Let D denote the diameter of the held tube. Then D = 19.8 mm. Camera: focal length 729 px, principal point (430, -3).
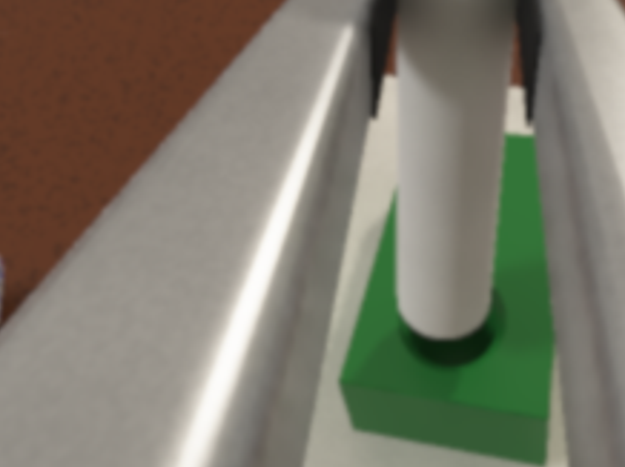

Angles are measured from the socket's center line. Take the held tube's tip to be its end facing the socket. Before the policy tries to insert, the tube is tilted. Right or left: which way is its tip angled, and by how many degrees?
Left, 6.0 degrees

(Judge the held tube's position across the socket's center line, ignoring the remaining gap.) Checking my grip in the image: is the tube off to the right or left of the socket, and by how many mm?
Left, 1 mm

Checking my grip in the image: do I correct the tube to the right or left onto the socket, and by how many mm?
Right, 1 mm

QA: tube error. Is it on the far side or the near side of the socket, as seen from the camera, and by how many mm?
Near side, 1 mm

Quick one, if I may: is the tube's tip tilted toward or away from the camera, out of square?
Toward

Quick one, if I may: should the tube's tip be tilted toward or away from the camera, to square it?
Away

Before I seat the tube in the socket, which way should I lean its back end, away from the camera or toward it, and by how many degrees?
Toward the camera, by 7.2 degrees.
